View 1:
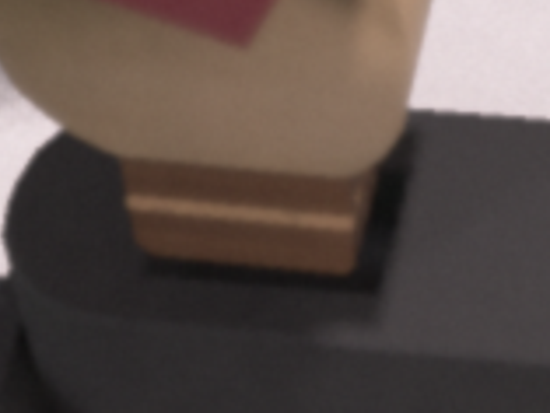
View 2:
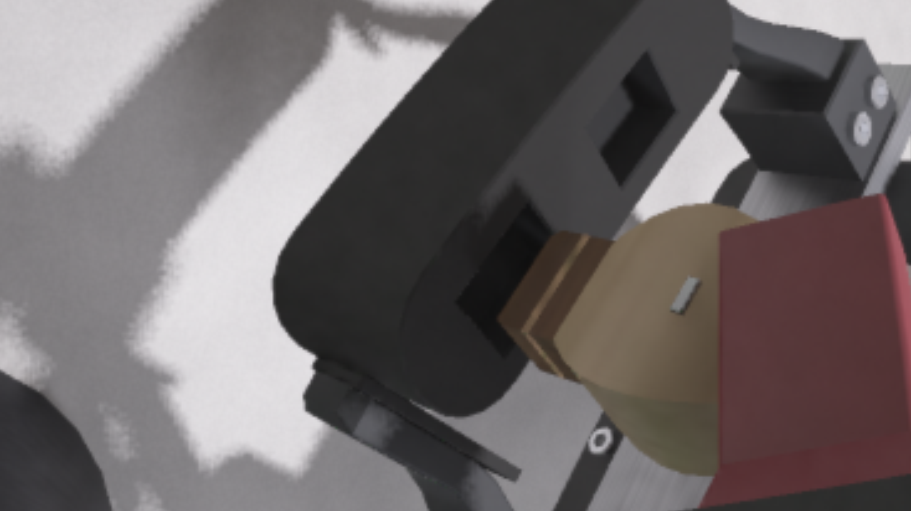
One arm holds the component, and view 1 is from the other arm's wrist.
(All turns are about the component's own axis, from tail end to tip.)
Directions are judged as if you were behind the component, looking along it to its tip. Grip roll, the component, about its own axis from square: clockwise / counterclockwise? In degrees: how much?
clockwise, 5 deg
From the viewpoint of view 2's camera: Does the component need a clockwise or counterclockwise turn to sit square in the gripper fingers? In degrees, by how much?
counterclockwise, 5 deg
